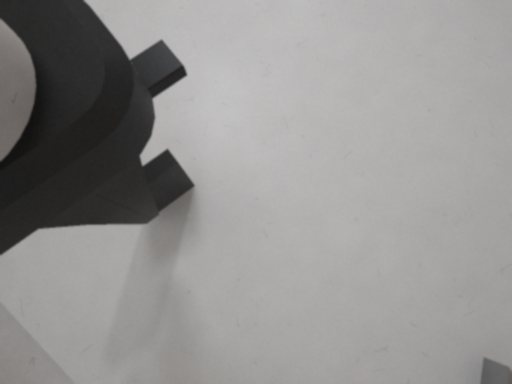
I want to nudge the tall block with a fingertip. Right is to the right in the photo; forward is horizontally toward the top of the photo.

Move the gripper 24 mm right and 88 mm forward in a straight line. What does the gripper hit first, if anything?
The tall block
